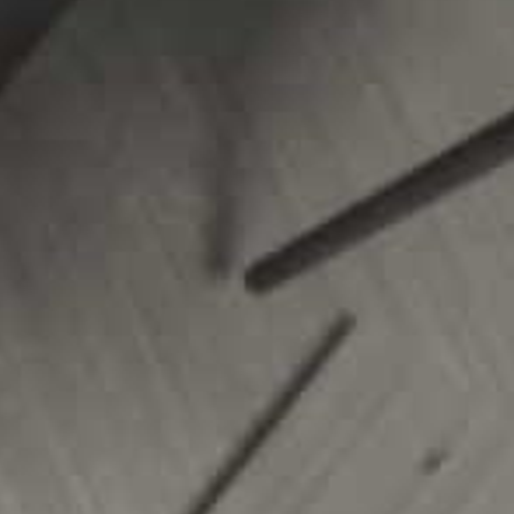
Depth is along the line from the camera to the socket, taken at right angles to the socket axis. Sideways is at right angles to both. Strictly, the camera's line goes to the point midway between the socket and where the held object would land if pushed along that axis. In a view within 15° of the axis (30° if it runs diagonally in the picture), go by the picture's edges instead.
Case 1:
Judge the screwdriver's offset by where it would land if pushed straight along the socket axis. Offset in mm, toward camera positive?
-5.5 mm
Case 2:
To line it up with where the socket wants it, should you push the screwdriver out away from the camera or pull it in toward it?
Pull in
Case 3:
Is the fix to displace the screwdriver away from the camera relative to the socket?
No
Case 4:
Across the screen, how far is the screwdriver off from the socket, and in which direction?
23.2 mm to the left
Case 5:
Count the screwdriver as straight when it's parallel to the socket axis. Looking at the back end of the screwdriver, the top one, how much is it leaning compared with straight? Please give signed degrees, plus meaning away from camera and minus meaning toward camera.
-2.1°
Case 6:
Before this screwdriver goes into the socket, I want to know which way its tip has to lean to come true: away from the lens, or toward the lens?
Toward the lens
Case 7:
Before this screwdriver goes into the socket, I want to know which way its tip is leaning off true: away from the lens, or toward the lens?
Away from the lens
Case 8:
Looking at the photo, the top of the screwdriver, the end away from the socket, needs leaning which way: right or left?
left
